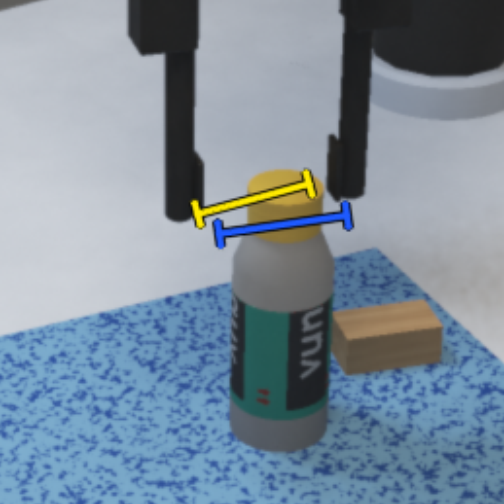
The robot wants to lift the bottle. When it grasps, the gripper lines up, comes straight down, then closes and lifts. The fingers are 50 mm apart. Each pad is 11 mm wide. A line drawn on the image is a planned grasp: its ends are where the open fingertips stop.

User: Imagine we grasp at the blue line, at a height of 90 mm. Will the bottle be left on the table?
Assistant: No
